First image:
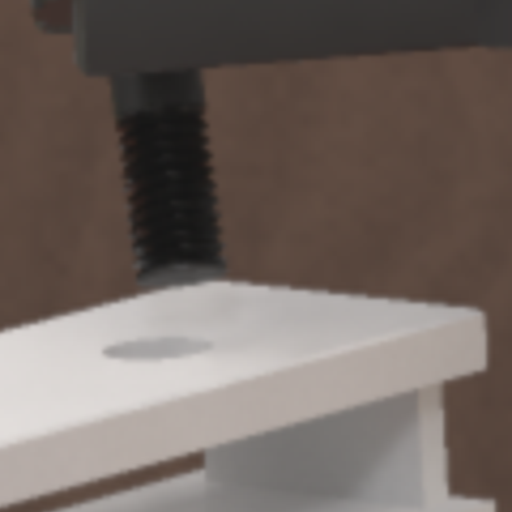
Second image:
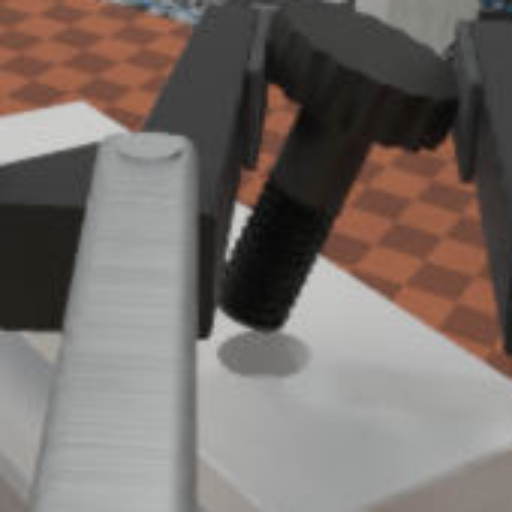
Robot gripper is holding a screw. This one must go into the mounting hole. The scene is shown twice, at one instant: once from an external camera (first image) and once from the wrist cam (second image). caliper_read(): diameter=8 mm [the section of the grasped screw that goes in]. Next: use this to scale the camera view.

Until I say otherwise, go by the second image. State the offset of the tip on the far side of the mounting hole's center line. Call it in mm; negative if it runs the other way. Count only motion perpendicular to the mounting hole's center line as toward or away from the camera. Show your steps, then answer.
The second image: tip at (248,309), mounting hole at (264,353)
The first image: tip at (182,279), mounting hole at (157,348)
Let g be the gap along the axis, d the offset away from the second image's camera, and s the offset to the right in the second image
s ≈ -1.8 mm
In the second image it looks 4.1 mm out along the axis: 0.86 g + 0.5 d = 4.1
In the first image it looks 2.4 mm across the axis (right is positive): -0.98 d - 0.18 s = 2.4
Solving: g = 6.0 mm, d = -2.1 mm
So: -2.1
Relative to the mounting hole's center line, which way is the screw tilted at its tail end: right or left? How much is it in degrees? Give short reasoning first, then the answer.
Tip at (248,309)
20 mm back along its center line: (333,131)
If it were straight, that would be at (256,114)
The difference has a component of 78.2 px right
At about 10.75 px/mm, that's 78.2 / 10.75 = 7.3 mm
Its tail end leans asin(7.3 / 20) = 21° that way, so its tip points left
So: right, 21°
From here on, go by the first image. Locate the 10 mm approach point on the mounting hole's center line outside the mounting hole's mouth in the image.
(149,230)
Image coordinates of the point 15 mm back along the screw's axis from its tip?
(159,103)
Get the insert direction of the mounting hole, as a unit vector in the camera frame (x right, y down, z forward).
[0.07, 0.98, 0.17]
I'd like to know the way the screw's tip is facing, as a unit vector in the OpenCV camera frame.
[0.12, 0.97, -0.19]
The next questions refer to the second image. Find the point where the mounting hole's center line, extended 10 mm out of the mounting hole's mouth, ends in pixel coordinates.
(268,261)
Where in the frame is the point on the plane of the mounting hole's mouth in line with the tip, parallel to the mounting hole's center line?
(245,364)
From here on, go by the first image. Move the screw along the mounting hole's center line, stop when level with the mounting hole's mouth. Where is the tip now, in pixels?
(186,350)
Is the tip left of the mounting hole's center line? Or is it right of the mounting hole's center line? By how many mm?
right, 2.4 mm
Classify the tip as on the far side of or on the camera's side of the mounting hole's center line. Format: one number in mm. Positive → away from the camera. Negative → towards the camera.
-1.4
